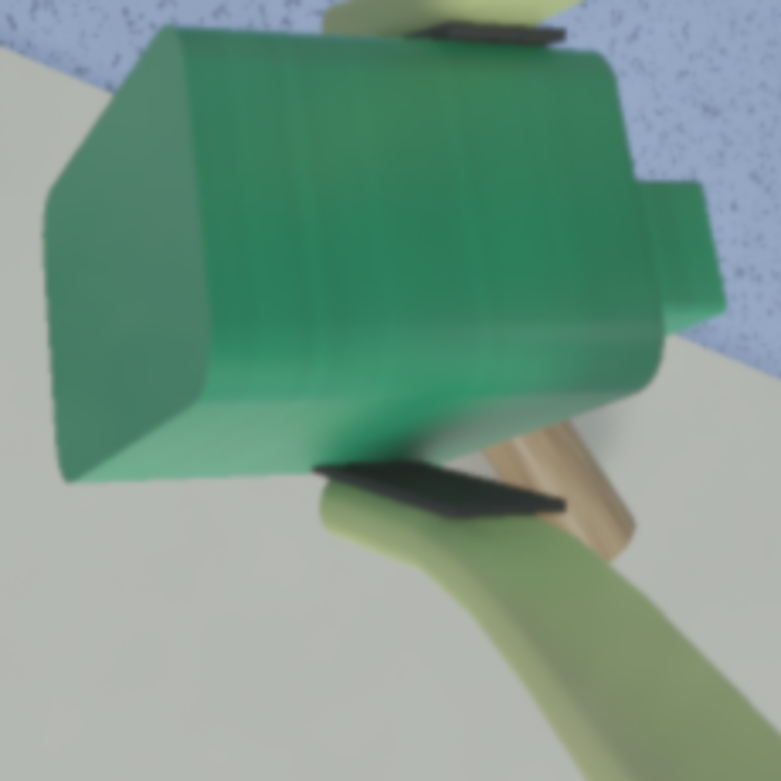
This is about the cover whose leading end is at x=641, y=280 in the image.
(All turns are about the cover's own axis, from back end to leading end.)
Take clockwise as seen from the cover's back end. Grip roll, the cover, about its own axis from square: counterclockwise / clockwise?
Counterclockwise
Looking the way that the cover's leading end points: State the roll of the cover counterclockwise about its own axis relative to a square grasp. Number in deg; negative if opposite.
17.1
